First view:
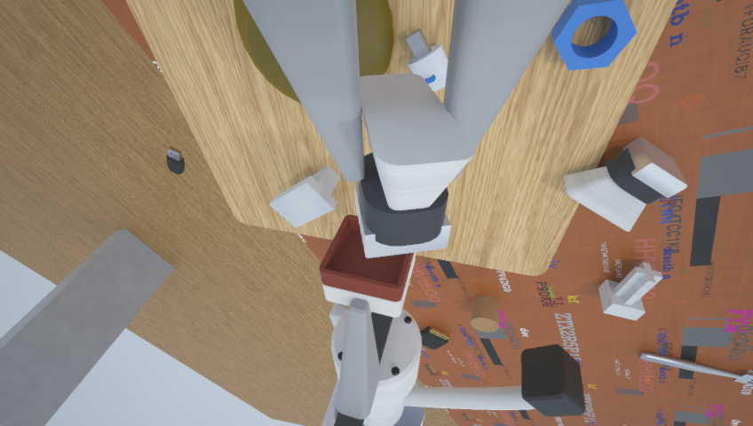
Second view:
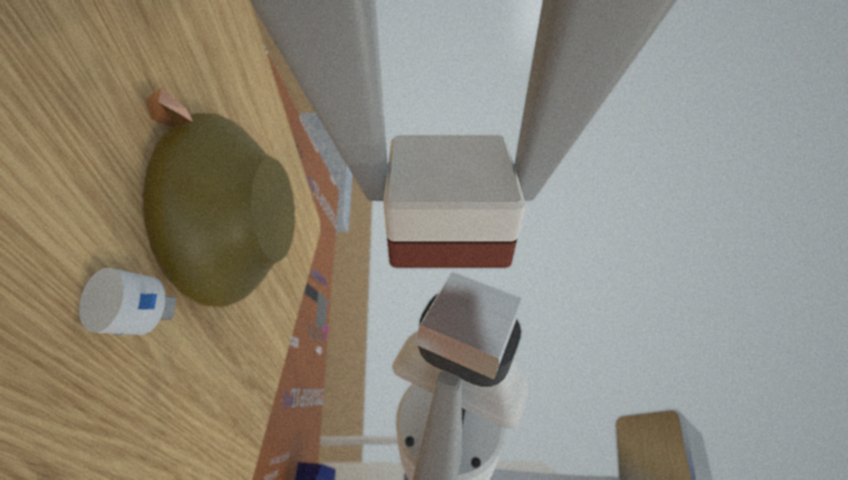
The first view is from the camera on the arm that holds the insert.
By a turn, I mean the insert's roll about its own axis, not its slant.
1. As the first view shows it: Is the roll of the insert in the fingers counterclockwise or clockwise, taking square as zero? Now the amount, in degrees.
9° counterclockwise
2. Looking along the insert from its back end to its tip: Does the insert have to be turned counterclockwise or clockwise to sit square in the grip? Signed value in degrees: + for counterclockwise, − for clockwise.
-9
